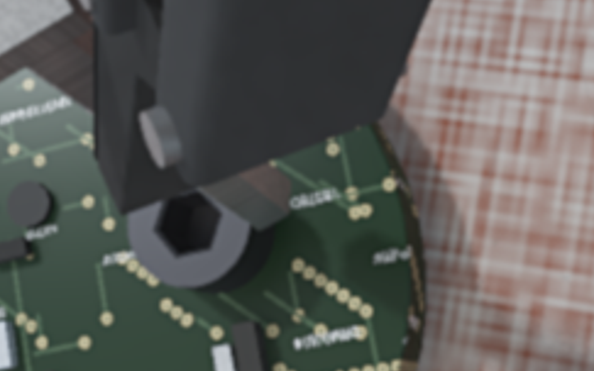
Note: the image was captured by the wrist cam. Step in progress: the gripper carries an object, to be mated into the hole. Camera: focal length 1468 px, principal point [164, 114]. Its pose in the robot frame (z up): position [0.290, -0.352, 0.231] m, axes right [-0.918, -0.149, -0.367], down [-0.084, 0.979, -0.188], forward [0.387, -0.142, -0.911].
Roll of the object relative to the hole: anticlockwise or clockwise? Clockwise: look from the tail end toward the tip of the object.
anticlockwise
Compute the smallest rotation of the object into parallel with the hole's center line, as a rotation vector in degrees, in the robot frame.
[-5, 1, 0]
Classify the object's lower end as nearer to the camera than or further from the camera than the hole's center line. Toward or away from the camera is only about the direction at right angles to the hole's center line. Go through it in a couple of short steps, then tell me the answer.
Tip at [262, 198], hole at [187, 222]
Gap along the axis ≈ 4.0 mm
Pushed straight in, it lands at [271, 202]
Its miss has a component of 70.5 px nearer to the camera
Scale that way ≈ 6.3 px/mm
Offset = 70.5 / 6.3 = 11.2 mm
Answer: nearer
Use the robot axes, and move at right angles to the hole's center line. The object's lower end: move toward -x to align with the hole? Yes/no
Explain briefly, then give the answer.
Move toward the bottom of the picture ≈ 7.3 mm, along [0.24, 0.97, 0.00]
Move further from the camera ≈ 11.2 mm, along [0.97, -0.24, 0.00]
x: 7.3 × 0.24 + 11.2 × 0.97 = 12.6 mm
Answer: no
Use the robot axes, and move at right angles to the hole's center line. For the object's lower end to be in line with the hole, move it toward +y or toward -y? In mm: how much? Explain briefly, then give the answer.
Move toward the bottom of the picture ≈ 7.3 mm, along [0.24, 0.97, 0.00]
Move further from the camera ≈ 11.2 mm, along [0.97, -0.24, 0.00]
y: 7.3 × 0.97 + 11.2 × -0.24 = 4.4 mm
Answer: 4.4 mm +y
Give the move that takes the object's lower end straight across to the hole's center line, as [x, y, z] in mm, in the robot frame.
[12.6, 4.4, 0.0]
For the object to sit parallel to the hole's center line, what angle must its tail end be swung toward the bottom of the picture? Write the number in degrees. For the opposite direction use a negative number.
5
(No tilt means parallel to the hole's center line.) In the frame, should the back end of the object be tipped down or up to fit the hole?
down
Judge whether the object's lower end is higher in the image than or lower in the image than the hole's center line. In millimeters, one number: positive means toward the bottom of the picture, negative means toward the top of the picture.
-7.3
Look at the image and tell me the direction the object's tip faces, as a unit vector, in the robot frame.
[0.02, 0.08, -1.00]
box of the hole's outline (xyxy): [158, 191, 217, 253]
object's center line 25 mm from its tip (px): [209, 156]
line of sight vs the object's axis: 20°
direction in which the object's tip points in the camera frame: [0.33, 0.27, 0.90]
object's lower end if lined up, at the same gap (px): [177, 218]
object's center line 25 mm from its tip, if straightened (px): [203, 172]
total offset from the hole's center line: 13.4 mm
